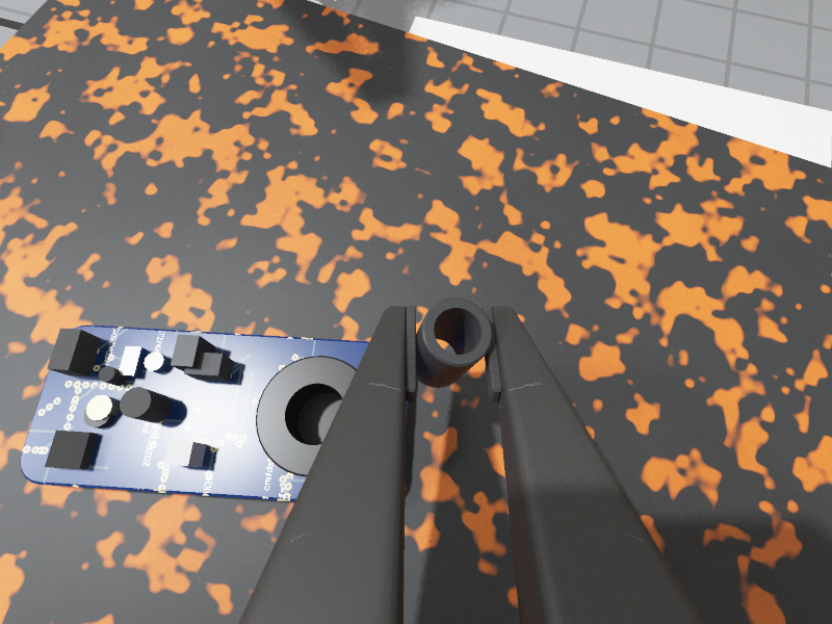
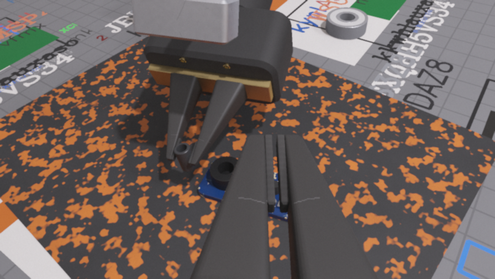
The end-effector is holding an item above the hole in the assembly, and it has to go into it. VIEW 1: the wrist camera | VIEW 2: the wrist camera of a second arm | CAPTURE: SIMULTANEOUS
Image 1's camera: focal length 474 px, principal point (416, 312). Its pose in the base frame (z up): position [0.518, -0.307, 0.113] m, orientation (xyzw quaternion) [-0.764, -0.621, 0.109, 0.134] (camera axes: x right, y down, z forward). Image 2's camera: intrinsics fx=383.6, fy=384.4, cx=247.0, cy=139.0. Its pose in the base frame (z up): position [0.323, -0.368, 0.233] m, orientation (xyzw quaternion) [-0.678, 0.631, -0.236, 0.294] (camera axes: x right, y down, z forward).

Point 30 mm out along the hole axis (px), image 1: (272, 384)

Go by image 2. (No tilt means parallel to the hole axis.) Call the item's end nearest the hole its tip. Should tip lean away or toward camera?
away

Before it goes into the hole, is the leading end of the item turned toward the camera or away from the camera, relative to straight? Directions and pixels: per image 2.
toward
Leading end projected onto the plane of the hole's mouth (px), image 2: (190, 171)
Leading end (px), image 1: (436, 358)
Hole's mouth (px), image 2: (225, 168)
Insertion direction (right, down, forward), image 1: [0.00, 0.34, 0.94]
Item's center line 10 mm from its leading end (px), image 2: (185, 156)
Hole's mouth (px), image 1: (315, 413)

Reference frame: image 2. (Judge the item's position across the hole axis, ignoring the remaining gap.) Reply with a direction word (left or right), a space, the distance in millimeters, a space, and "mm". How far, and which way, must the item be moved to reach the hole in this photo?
right 25.7 mm

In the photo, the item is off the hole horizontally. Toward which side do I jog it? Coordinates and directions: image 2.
The right side
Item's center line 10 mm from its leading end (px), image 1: (447, 344)
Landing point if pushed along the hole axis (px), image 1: (435, 366)
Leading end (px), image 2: (189, 165)

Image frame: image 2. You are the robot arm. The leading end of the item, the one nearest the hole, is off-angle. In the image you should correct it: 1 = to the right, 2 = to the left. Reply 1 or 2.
2
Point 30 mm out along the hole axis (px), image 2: (221, 139)
